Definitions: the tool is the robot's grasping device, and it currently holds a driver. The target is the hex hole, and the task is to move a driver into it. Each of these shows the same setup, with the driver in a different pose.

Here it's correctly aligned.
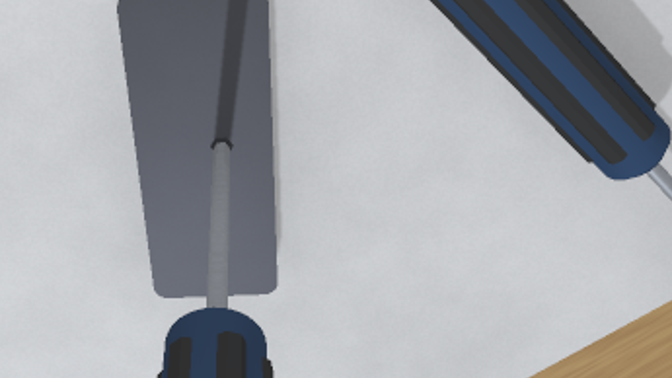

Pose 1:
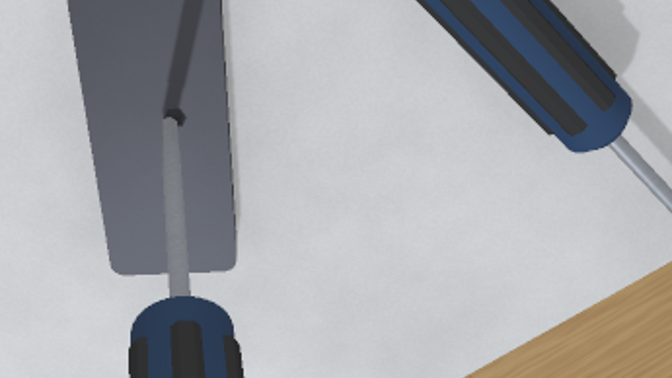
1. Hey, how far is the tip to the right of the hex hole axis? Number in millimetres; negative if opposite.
-1

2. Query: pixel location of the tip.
(168, 123)

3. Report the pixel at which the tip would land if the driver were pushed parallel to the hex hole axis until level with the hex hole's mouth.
(169, 119)

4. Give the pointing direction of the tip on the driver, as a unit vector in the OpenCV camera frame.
[-0.11, -0.64, 0.76]

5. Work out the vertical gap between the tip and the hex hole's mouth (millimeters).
2 mm
